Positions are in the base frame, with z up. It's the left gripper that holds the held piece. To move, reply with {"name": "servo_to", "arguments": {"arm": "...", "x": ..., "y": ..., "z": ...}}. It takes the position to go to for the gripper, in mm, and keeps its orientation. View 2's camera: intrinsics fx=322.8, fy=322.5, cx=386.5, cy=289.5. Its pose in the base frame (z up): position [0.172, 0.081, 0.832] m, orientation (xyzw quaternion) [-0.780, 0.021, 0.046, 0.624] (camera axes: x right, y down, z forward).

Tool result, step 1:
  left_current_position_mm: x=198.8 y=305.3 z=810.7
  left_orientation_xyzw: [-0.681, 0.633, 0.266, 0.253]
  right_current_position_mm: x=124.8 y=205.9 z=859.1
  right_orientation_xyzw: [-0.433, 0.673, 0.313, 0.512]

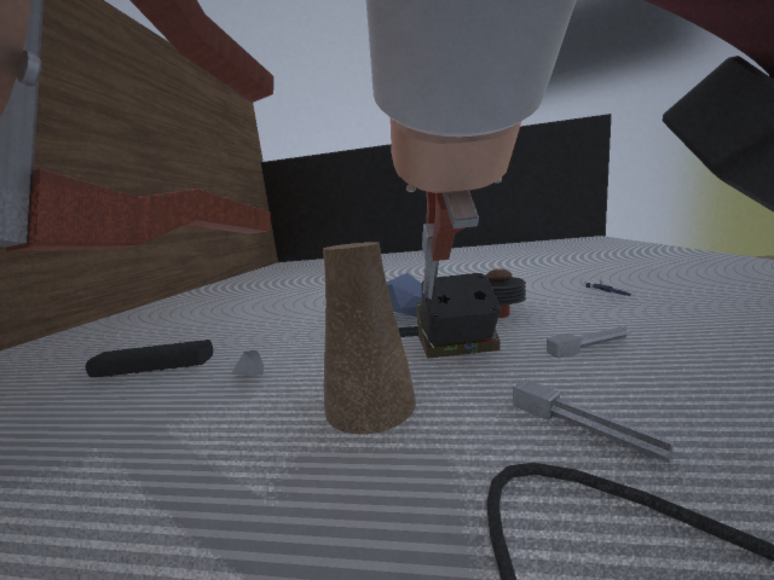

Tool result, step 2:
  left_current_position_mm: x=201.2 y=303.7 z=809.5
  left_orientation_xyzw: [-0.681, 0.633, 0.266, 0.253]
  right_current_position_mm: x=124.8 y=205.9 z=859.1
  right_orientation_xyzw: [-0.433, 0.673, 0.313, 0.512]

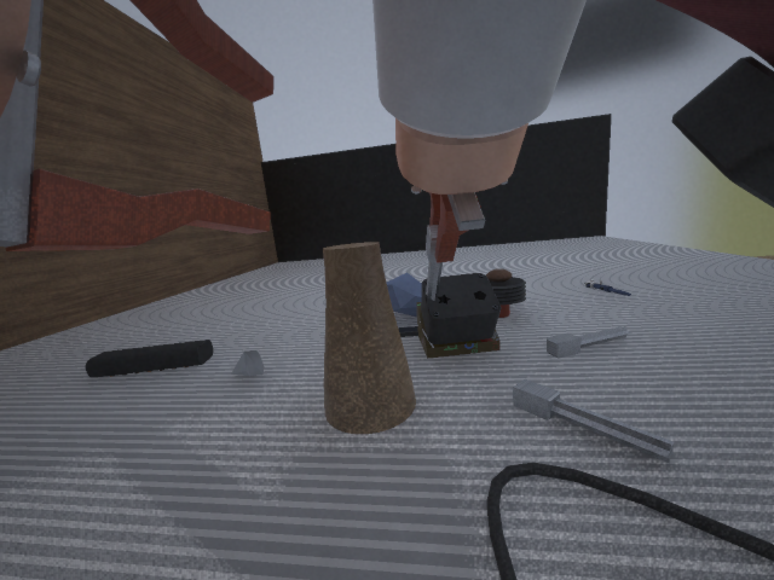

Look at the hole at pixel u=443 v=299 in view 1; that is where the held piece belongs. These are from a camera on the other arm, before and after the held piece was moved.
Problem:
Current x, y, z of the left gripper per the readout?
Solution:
x=201.2 y=303.7 z=809.5
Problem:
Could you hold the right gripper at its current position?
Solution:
{"name": "servo_to", "arguments": {"arm": "right", "x": 124.8, "y": 205.9, "z": 859.1}}
